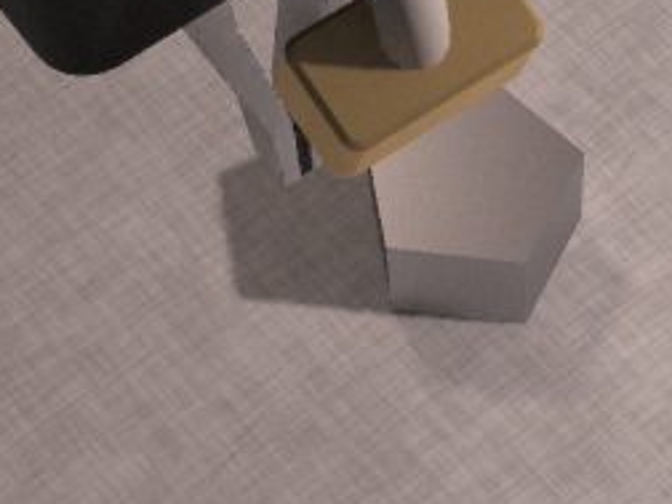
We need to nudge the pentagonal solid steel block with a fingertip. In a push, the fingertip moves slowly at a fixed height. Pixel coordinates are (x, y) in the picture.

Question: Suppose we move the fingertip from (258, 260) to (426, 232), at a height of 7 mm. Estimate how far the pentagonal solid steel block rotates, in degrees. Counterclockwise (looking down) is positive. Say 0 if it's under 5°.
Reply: 0
